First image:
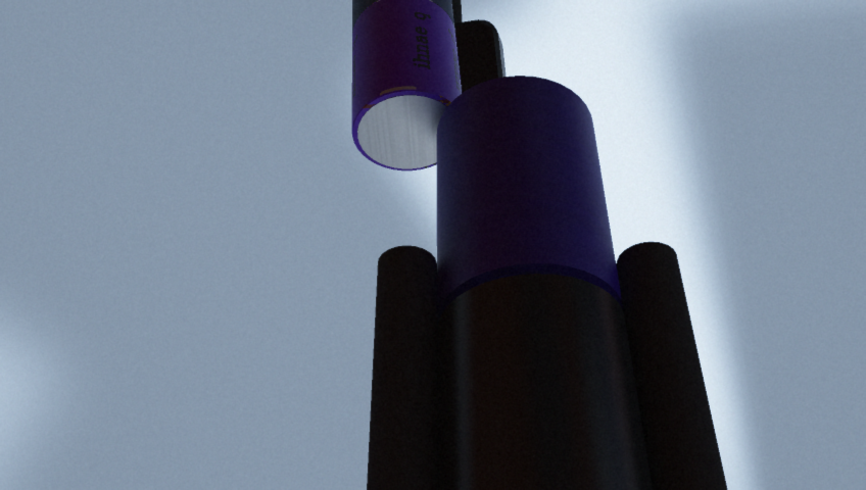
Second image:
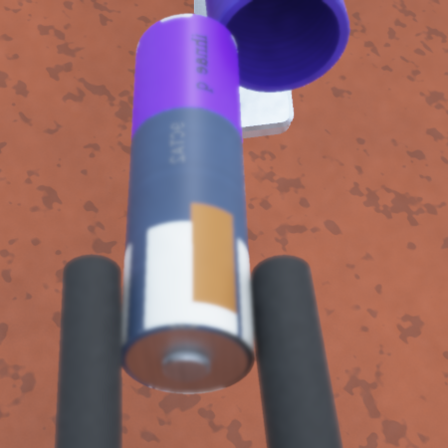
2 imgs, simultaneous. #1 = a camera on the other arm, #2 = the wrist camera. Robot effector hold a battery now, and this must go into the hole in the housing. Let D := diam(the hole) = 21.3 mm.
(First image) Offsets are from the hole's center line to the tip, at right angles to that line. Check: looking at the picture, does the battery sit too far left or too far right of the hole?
Too far left

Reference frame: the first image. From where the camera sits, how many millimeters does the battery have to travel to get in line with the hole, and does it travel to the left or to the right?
16.9 mm, to the right

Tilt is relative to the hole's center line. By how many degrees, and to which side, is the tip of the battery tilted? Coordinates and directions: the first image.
3.1° to the right

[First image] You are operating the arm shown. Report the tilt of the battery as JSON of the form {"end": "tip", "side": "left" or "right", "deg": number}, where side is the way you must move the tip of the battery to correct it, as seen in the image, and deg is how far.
{"end": "tip", "side": "left", "deg": 3.1}

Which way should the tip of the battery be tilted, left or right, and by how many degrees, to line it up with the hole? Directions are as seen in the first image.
Left, 3.1 degrees
